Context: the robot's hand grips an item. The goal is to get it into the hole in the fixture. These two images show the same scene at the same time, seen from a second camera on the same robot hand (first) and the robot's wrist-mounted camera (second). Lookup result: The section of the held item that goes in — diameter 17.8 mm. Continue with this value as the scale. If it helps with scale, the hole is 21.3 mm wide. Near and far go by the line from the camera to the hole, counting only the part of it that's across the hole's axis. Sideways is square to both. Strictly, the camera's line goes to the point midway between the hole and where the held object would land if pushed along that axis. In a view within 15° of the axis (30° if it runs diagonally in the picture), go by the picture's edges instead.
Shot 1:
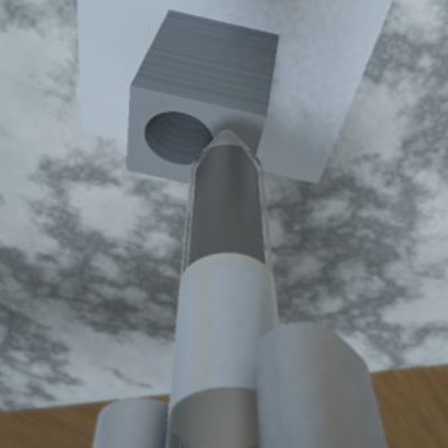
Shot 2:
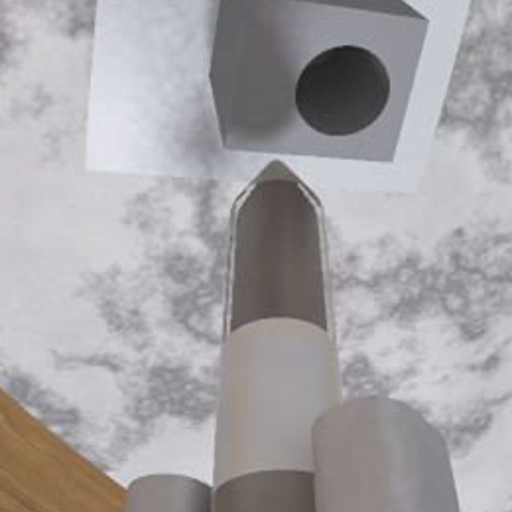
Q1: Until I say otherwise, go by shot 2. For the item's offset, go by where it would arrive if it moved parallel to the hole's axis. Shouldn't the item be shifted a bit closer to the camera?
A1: Yes
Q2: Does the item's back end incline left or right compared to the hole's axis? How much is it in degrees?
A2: left, 11 deg
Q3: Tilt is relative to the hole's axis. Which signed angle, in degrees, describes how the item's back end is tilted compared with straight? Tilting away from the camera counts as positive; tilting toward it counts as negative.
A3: +2°
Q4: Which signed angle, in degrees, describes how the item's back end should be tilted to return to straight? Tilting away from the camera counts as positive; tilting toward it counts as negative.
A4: -2°
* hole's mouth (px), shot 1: [178, 139]
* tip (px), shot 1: [226, 136]
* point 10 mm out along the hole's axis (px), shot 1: [171, 162]
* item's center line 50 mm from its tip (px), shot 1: [227, 288]
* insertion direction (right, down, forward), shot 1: [0.13, -0.63, 0.76]
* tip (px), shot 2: [276, 168]
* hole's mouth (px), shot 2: [343, 92]
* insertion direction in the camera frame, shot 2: [-0.19, -0.45, 0.87]
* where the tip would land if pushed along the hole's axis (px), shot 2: [269, 146]
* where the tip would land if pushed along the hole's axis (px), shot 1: [232, 113]
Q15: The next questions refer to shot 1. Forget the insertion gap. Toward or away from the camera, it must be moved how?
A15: Away from the camera
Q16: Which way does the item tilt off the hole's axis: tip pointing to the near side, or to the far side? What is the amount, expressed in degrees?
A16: far side, 9 deg
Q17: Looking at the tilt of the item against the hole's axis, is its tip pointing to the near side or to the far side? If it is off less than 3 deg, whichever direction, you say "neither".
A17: far side
